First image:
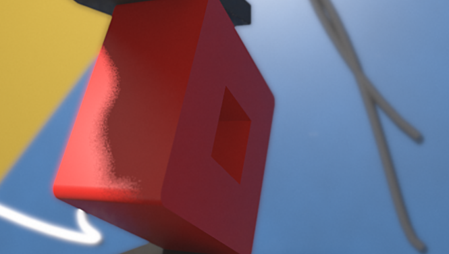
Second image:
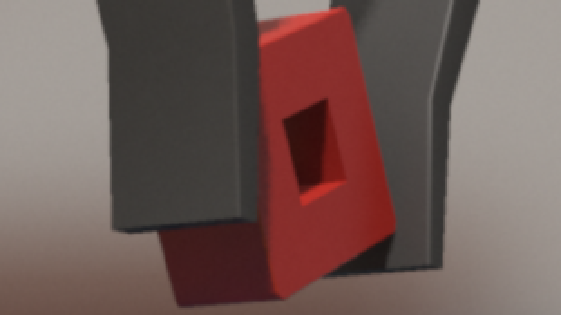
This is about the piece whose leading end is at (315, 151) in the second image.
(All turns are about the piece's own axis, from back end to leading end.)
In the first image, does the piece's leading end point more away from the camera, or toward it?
Away
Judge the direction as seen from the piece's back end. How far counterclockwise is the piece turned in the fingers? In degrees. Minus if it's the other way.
-25
